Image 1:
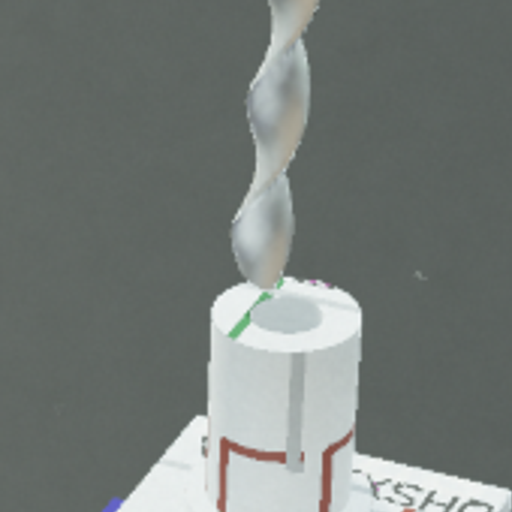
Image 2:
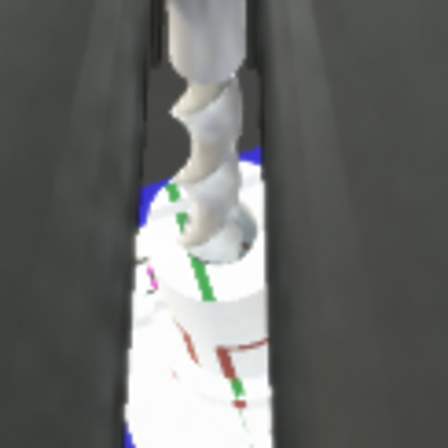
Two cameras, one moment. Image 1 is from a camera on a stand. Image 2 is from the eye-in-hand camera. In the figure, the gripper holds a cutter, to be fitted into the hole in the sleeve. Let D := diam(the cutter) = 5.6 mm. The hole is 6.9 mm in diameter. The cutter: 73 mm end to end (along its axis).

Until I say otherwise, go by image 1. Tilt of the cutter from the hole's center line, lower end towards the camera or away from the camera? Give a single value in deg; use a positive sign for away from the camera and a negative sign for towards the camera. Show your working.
If it were straight, the cutter would be seen about 61° from end-on
It's seen about 54° from end-on
Its rear end leans 61 - 54 = 7° towards the camera, so its lower end points away from the camera
Answer: 7
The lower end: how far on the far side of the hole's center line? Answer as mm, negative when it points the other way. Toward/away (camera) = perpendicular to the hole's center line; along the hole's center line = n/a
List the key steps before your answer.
Image 1: lower end at (256, 273), hole at (286, 314)
Image 2: lower end at (208, 247), hole at (220, 229)
Let g be the gap along the axis, d the offset away from image 1's camera, and s the offset to the right in image 1
s ≈ -2.9 mm
In image 1 it looks 3.5 mm out along the axis: 0.87 g + 0.5 d = 3.5
In image 2 it looks -1.2 mm out along the axis: 0.42 g + 0.83 d + 0.36 s = -1.2
Solving: g = 5.8 mm, d = -3.1 mm
Answer: -3.1
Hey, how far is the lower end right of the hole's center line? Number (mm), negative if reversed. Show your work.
Lower end at (256, 273), hole at (286, 314)
Gap along the axis ≈ 5.9 mm
Pushed straight in, it lands at (254, 329)
Its miss has a component of 31.8 px left
Scale that way ≈ 10.92 px/mm
Offset = 31.8 / 10.92 = 2.9 mm
Answer: -2.9
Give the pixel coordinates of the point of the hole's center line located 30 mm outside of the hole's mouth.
(301, 17)
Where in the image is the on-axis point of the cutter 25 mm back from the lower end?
(285, 39)
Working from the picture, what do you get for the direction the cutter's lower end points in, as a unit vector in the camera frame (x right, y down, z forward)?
[-0.03, 0.74, 0.67]
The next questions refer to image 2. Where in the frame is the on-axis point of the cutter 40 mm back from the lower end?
(207, 53)
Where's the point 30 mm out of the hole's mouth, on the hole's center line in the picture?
(176, 77)
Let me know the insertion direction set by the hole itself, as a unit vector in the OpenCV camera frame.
[0.08, 0.56, 0.83]
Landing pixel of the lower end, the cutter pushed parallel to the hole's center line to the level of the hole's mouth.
(216, 273)
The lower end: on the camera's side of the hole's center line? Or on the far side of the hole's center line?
camera's side
